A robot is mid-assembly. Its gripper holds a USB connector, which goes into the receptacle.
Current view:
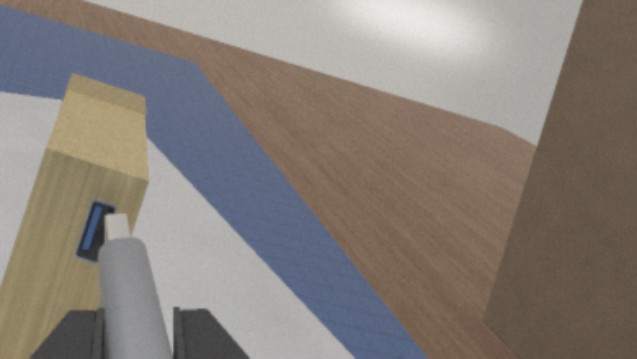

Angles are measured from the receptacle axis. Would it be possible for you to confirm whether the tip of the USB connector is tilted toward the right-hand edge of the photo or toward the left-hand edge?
It is tilted toward the left-hand edge.
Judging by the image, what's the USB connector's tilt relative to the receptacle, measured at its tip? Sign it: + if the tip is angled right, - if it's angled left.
-7.6°
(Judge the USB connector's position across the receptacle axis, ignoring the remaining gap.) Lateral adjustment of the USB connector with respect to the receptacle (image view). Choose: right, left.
Left
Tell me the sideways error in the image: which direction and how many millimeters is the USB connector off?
Right, 4.4 mm
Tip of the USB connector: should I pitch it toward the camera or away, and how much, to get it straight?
Away, 1.9°
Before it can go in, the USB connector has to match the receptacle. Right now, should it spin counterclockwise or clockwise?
clockwise
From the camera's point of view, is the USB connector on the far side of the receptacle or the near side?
The near side
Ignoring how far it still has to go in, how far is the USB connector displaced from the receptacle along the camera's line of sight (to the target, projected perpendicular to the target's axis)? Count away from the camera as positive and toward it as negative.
-1.9 mm
